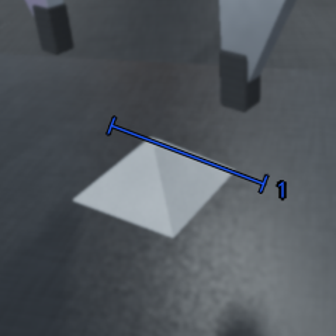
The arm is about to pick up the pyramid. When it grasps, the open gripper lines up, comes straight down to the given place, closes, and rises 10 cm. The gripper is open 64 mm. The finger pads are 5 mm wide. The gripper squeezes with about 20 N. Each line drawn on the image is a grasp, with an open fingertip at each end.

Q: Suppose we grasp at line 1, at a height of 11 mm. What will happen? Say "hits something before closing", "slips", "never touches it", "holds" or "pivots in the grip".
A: slips
